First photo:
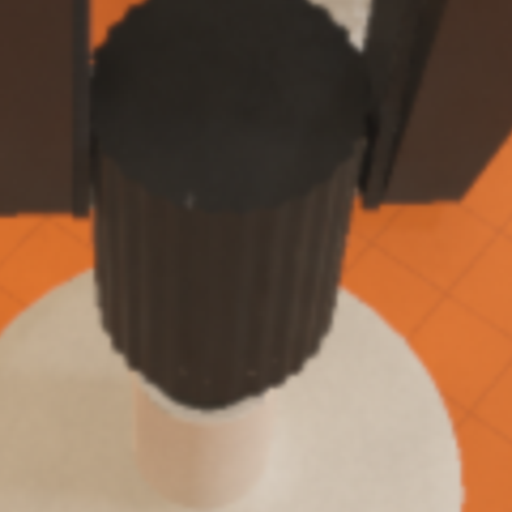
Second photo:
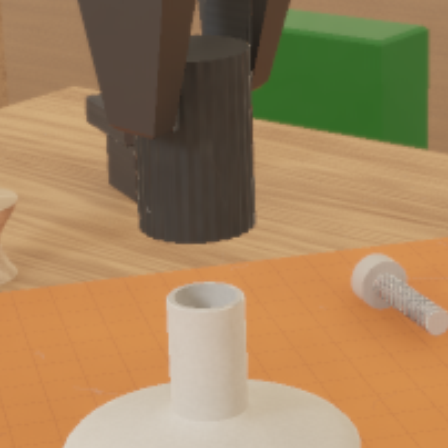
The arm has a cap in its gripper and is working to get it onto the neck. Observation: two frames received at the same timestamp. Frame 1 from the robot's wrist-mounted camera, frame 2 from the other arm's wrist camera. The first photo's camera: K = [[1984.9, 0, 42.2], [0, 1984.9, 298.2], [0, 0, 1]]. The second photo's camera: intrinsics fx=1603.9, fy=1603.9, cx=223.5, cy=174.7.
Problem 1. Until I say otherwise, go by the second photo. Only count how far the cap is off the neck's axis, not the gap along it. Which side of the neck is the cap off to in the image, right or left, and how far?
Left, 0.7 mm

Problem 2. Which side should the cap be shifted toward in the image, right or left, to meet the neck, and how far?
Right, 0.7 mm

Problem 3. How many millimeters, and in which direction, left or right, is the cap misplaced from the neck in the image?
0.7 mm, left
